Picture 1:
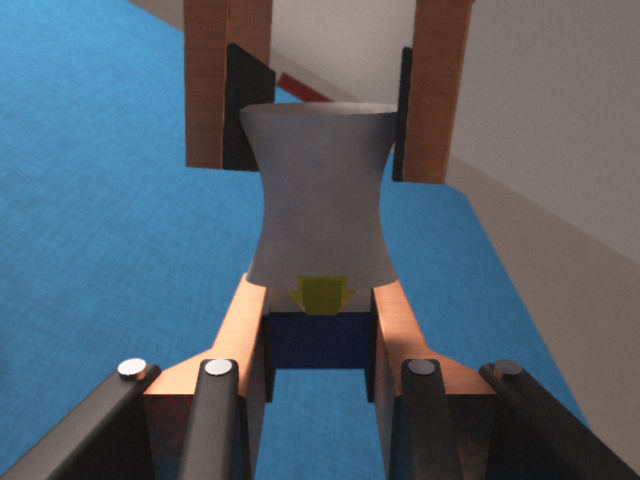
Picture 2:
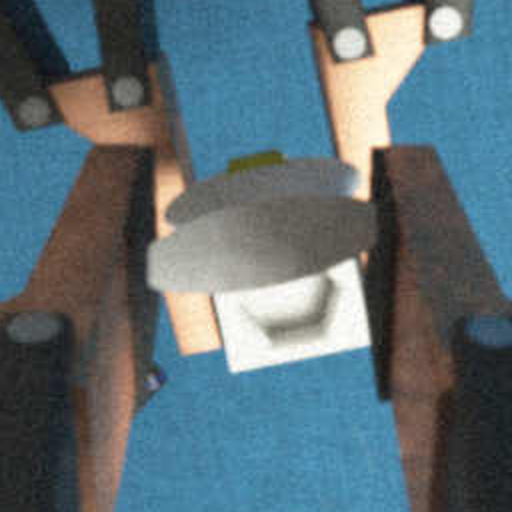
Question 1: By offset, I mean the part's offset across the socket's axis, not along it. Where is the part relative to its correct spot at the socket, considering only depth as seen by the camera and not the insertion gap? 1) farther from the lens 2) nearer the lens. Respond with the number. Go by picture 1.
2
